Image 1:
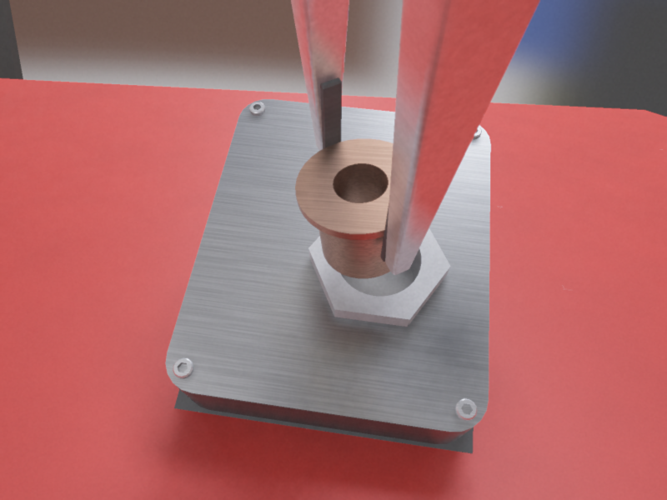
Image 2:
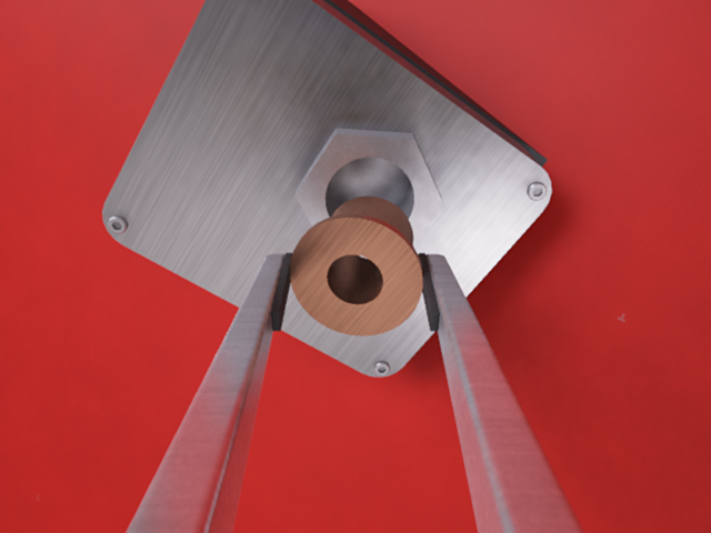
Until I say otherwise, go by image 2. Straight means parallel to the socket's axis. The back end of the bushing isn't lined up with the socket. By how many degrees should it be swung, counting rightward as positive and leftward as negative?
+10°
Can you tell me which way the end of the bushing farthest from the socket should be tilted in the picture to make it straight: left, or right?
Right
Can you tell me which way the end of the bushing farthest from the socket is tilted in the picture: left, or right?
Left
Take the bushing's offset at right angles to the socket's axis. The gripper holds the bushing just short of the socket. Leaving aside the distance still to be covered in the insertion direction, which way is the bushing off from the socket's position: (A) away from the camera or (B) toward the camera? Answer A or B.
A
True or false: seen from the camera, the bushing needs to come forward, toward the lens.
True
